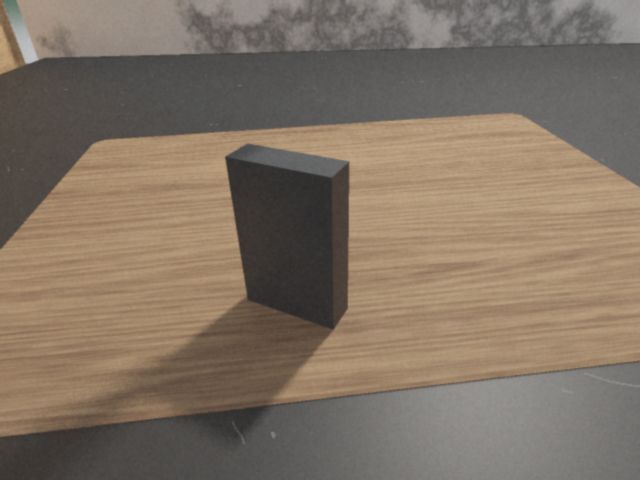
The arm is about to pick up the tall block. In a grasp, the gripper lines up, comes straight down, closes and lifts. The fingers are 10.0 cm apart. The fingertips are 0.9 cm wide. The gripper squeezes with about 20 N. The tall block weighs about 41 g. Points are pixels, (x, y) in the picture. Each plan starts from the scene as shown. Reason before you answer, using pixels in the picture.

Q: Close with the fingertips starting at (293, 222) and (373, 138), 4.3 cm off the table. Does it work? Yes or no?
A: Way in: a finger hits the tall block at (263, 165).
Answer: No

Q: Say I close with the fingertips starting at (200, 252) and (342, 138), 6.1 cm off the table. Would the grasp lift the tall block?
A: Way in: clear.
The fingers overlap it by 0.9 cm from their tips.
Width at the pads: 1.4 cm
Once gripped, the pads press on it head-on.
Weight: about 41 g
Center of mass: (291, 239), 0.0 cm horizontally from the middle of where it's gripped
The pads can hold that.
Answer: Yes.

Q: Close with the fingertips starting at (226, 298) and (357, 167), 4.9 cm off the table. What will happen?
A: Way in: clear.
The fingers overlap it by 2.2 cm from their tips.
Width at the pads: 1.4 cm
Once gripped, the pads press on it head-on.
Weight: about 41 g
Center of mass: (291, 239), 0.9 cm horizontally from the middle of where it's gripped
The pads can hold that.
Answer: It's held firmly, and lifts cleanly.

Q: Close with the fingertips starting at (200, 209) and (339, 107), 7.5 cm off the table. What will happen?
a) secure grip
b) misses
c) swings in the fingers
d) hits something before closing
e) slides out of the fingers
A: Way in: clear.
Between the pads: nothing. They close 0.4 cm short of it.
Answer: b

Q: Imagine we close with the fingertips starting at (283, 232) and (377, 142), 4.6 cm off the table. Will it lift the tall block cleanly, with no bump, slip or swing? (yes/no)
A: Way in: clear.
The fingers overlap it by 2.5 cm from their tips.
They only catch its edge, so the first finger pushes it aside.
Answer: no
